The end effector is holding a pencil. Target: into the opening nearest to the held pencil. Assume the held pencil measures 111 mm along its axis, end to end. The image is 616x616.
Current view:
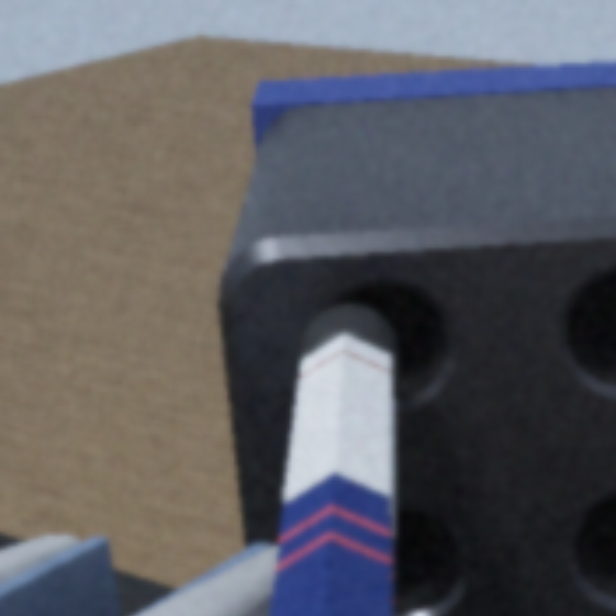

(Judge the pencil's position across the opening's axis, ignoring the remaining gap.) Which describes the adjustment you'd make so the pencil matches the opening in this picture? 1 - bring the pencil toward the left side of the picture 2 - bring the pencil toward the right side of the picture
2
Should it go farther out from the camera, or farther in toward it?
Farther out from the camera, 1.3 mm.
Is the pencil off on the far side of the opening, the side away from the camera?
No
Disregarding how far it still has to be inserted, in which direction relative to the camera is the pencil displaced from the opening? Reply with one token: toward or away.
toward
